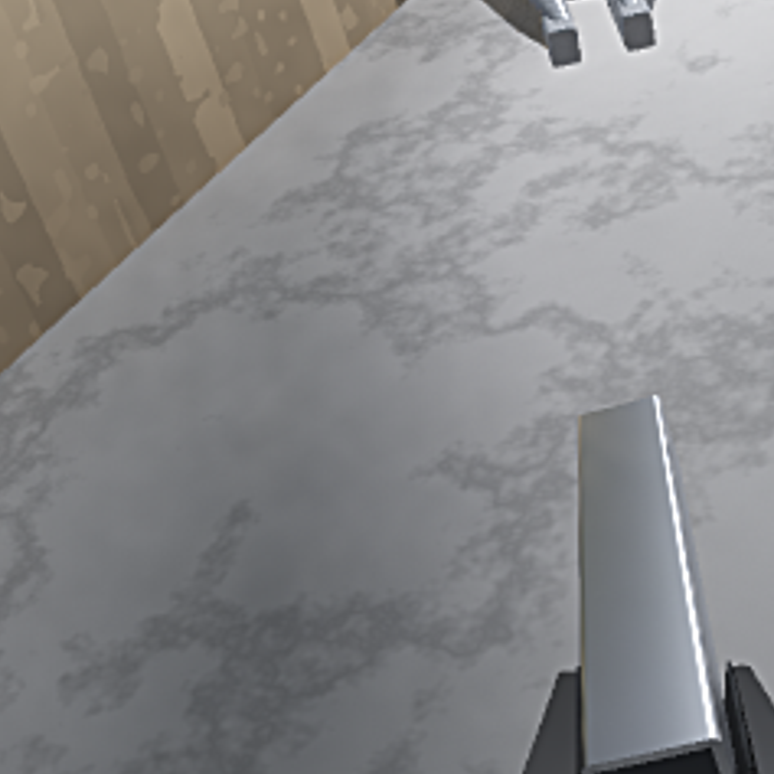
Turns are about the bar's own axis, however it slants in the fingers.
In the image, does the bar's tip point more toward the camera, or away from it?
away
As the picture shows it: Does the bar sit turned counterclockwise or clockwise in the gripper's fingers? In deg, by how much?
counterclockwise, 15 degrees
